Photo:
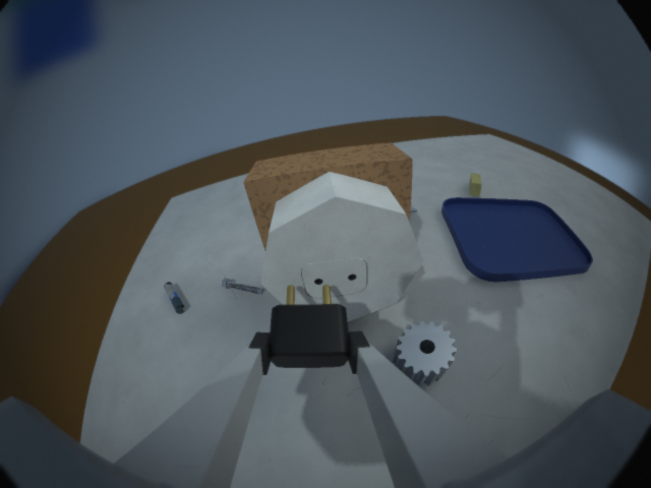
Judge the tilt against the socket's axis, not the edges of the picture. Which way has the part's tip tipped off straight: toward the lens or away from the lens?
Toward the lens, by 10°.
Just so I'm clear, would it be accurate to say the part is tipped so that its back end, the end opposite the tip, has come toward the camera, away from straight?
No
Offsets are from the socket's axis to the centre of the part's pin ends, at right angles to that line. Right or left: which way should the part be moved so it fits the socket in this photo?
right
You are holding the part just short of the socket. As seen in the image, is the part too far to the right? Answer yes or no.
No
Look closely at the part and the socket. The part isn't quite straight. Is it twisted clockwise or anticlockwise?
clockwise
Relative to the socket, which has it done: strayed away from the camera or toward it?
toward
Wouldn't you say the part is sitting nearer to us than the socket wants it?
Yes
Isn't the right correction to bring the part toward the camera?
No
